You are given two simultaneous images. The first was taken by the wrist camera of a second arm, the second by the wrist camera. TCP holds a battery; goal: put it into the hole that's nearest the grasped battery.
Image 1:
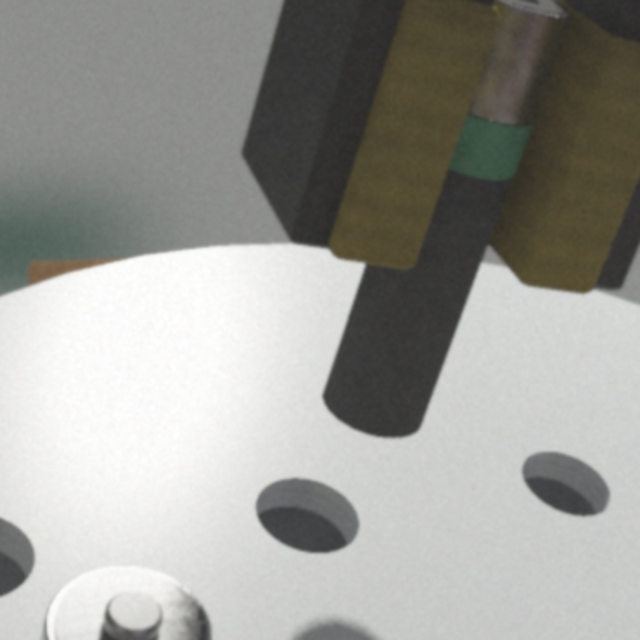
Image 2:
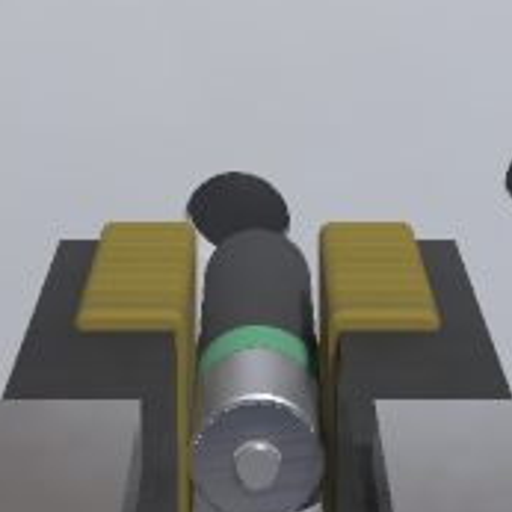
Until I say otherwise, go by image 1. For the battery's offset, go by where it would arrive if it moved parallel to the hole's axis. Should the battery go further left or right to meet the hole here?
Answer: left
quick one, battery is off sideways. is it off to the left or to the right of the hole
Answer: to the right
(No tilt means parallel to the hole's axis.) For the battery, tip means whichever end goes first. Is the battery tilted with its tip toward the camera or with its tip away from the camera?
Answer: It's tilted 8° with its tip toward the camera.
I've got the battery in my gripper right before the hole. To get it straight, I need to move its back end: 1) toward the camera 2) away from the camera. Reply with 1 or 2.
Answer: 1
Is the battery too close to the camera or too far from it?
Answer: Too far
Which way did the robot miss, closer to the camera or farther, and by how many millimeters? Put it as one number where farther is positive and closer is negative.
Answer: +1.4 mm
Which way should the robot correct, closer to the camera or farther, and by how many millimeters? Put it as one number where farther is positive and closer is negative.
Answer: -1.4 mm
